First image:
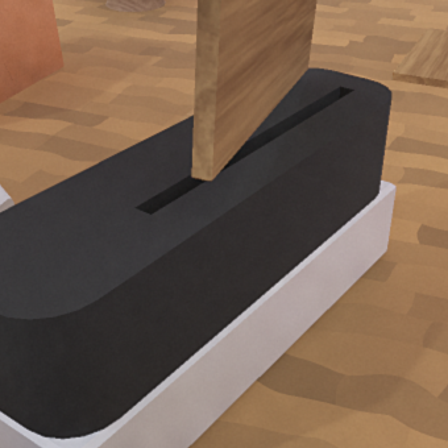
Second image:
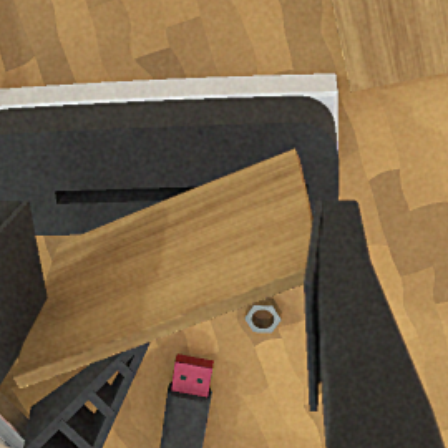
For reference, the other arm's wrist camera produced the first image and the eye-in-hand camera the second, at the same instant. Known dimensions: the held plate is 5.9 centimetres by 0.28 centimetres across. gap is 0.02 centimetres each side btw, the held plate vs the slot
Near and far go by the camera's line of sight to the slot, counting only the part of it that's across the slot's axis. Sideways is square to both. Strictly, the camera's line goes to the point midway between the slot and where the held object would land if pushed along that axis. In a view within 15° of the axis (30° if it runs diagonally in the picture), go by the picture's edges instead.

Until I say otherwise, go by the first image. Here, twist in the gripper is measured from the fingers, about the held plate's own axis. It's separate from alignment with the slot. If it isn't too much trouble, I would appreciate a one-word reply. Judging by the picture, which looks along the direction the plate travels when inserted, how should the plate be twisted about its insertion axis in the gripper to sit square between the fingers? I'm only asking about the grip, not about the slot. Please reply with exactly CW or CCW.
CW
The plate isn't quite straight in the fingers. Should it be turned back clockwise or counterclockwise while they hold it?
It should be turned back clockwise, 19.0 degrees.
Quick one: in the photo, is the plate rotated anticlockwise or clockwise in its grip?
It's rotated anticlockwise in its grip.
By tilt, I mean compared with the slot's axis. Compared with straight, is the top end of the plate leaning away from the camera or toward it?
Away
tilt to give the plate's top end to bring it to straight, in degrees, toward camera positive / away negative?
+3.4°
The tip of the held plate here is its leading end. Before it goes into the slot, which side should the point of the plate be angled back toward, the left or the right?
It should be angled back toward the right.
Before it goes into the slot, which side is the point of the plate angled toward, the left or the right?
It's angled toward the left.
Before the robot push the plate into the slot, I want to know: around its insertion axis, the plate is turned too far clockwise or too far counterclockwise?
Too far counterclockwise
